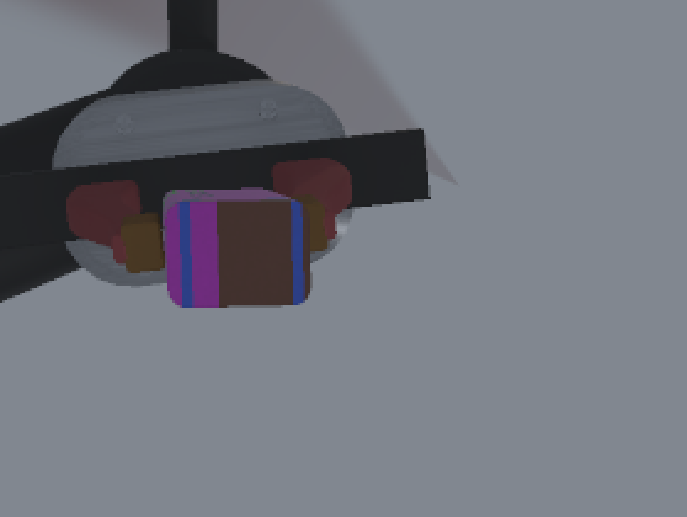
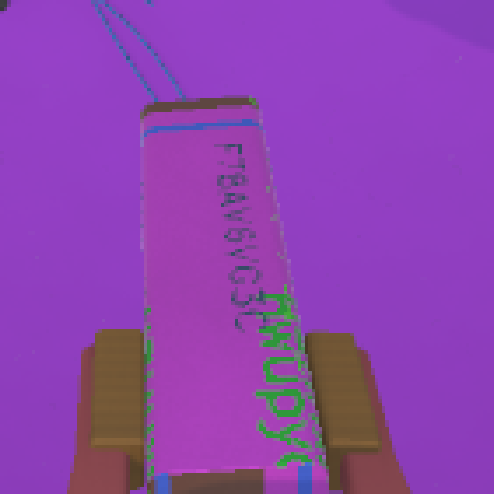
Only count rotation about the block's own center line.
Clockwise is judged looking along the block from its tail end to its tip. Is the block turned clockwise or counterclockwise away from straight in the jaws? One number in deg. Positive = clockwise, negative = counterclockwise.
-6
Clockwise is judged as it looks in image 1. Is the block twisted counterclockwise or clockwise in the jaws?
Clockwise
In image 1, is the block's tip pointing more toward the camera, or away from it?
Toward
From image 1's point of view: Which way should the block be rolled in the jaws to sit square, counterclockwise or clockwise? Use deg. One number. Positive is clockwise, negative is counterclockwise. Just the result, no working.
-6
